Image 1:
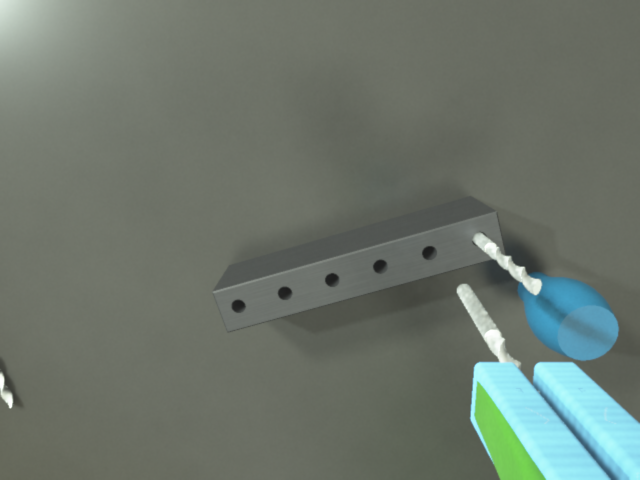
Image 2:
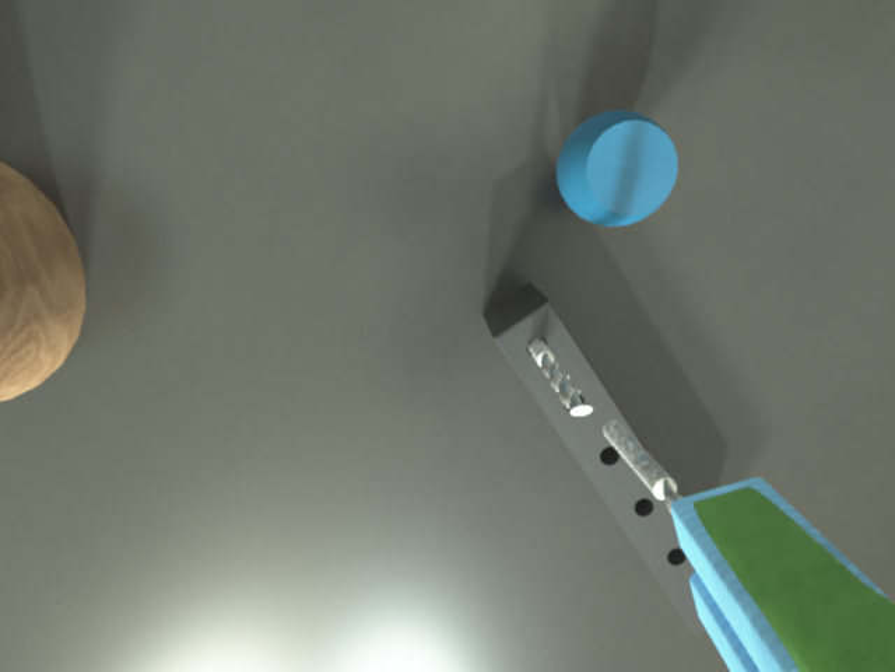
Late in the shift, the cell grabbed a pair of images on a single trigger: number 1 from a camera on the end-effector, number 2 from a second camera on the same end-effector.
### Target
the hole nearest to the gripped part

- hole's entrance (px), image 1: [429, 253]
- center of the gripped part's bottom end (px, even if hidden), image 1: [463, 289]
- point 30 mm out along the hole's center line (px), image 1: [448, 279]
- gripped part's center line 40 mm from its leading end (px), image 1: [505, 356]
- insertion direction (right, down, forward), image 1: [0.01, -0.25, 0.97]
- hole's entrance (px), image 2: [574, 402]
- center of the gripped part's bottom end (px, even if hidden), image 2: [611, 428]
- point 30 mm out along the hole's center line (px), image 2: [602, 443]
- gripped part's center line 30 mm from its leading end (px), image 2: [663, 487]
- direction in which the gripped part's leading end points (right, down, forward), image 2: [-0.09, -0.23, 0.97]
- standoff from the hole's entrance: 33 mm
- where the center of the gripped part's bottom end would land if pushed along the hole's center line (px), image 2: [578, 386]
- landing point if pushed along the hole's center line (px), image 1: [440, 259]

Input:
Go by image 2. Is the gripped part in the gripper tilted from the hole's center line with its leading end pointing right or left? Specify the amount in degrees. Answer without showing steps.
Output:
left, 3°

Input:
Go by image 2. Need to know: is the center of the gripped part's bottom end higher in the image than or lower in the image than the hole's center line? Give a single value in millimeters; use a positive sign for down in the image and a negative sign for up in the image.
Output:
-5

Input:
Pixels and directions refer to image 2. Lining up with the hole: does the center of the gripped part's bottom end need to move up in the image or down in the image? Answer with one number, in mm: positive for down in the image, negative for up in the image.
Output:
5

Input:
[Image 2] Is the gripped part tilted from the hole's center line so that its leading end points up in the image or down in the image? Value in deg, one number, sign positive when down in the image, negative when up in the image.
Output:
0

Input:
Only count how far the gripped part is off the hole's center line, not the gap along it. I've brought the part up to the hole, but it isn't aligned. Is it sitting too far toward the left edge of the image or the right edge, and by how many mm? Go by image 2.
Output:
The right edge, 1 mm

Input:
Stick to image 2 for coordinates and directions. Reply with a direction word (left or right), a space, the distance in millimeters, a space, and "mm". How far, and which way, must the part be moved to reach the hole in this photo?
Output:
left 1 mm
